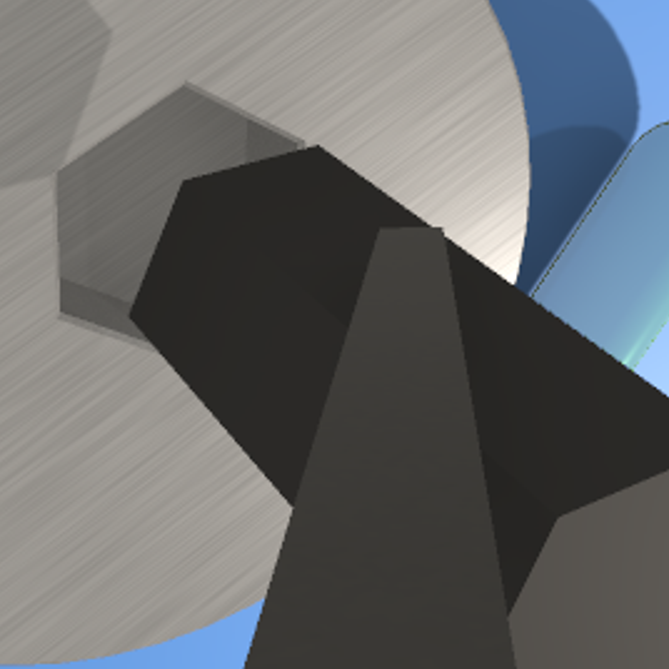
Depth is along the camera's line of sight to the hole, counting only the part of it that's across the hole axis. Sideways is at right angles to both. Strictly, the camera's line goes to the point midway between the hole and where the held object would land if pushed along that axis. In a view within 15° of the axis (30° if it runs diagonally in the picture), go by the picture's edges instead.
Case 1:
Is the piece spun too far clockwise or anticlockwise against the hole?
clockwise

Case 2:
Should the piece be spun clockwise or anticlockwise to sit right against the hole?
anticlockwise

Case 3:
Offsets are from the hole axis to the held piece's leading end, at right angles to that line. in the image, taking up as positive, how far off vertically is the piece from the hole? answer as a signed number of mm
+2.0 mm

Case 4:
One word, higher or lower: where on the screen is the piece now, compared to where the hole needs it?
higher

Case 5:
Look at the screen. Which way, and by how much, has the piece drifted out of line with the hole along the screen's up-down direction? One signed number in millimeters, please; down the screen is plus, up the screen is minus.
-2.0 mm

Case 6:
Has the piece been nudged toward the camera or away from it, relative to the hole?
Away from it
